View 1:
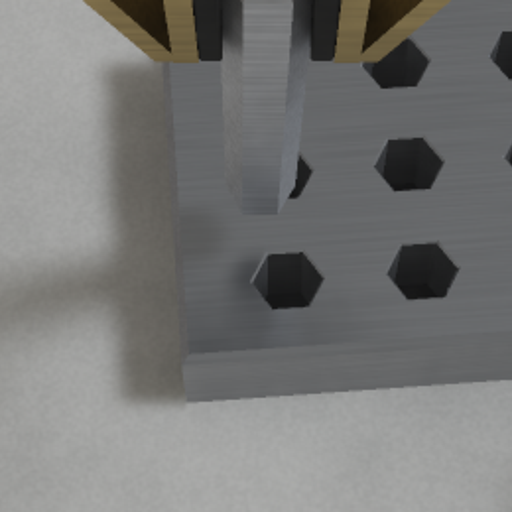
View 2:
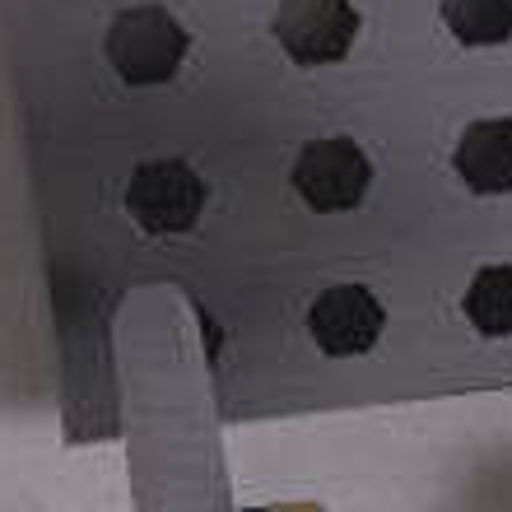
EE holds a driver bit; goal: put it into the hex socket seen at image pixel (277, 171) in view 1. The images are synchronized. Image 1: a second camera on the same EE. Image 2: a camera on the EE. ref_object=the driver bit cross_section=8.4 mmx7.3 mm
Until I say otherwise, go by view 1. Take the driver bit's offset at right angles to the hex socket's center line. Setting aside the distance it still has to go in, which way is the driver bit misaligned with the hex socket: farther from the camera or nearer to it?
Nearer
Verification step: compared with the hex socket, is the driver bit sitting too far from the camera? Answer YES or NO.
NO
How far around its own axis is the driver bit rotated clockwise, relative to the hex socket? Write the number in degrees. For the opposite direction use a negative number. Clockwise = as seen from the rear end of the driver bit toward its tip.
4.6
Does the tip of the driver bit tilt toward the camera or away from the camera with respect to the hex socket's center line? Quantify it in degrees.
away, 12.5°
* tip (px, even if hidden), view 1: [260, 187]
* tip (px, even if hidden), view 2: [153, 314]
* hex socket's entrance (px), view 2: [165, 198]
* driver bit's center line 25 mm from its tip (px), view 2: [177, 467]
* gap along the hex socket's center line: 9.7 mm
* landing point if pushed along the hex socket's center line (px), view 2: [147, 284]
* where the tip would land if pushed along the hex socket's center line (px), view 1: [260, 232]
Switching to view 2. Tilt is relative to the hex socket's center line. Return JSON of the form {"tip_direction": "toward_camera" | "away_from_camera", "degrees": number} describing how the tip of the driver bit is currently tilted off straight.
{"tip_direction": "toward_camera", "degrees": 12.5}
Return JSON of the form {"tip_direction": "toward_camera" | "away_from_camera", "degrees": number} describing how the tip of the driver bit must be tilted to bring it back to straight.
{"tip_direction": "away_from_camera", "degrees": 12.5}
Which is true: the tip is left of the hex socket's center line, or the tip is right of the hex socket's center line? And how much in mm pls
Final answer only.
left, 3.5 mm
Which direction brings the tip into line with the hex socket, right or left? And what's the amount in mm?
right, 3.5 mm
